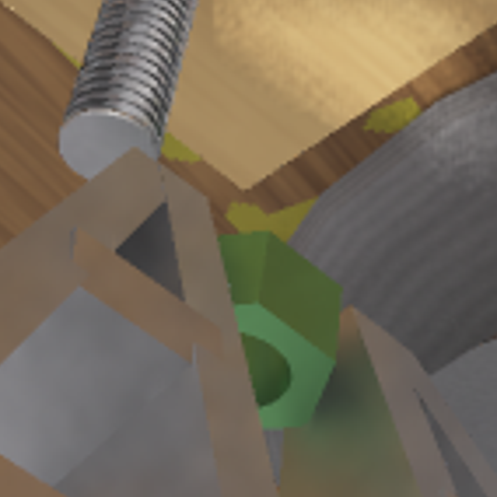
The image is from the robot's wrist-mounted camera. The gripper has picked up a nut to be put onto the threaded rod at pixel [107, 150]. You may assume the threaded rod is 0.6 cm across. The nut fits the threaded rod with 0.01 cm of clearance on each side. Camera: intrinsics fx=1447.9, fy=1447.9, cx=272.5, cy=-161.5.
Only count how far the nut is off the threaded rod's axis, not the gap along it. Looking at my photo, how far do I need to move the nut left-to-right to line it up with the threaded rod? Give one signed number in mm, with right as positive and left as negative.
-9.1 mm

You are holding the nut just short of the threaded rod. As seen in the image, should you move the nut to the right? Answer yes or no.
No

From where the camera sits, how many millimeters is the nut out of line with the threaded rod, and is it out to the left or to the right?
9.1 mm, to the right

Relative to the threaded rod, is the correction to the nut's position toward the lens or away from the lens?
Toward the lens
